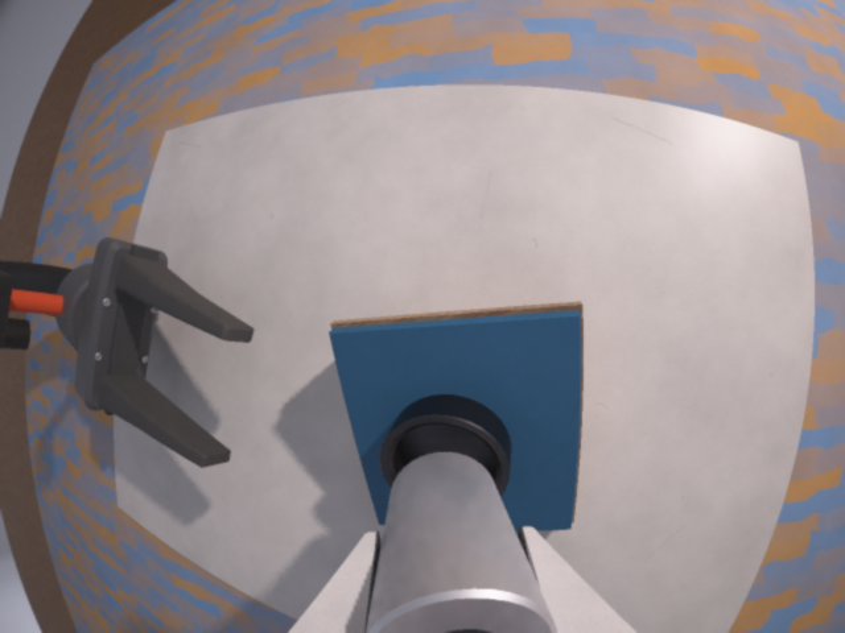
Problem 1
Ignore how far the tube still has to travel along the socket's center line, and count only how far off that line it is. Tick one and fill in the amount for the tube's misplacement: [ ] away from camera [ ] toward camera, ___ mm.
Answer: Away from camera, 1.2 mm
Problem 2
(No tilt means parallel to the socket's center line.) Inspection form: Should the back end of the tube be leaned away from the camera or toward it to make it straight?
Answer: The back end should be leaned 19.4° away from the camera.
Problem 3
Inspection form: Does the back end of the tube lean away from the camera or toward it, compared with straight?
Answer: The back end leans 19.4° toward the camera.
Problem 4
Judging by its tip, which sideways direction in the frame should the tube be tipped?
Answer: Right
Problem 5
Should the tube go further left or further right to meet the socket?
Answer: left
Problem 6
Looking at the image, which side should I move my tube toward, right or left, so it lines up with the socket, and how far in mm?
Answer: Left, 3.2 mm
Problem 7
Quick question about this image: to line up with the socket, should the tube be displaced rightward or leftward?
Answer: It should be displaced leftward.
